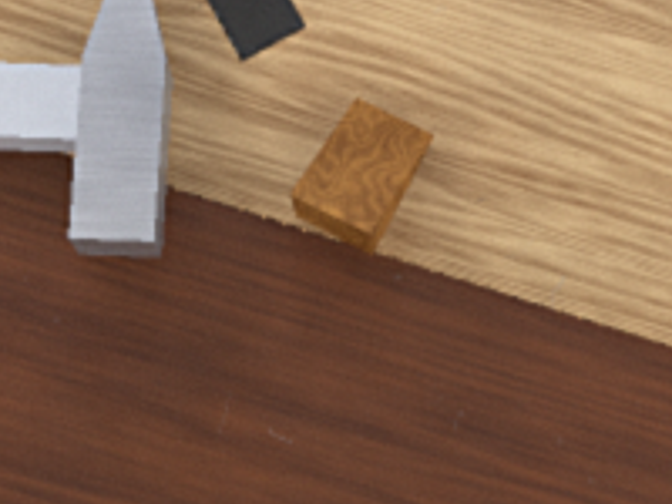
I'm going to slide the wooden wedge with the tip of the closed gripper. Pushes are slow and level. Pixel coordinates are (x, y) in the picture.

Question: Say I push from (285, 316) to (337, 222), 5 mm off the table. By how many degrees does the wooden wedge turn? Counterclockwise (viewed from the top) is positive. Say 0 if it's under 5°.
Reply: 0
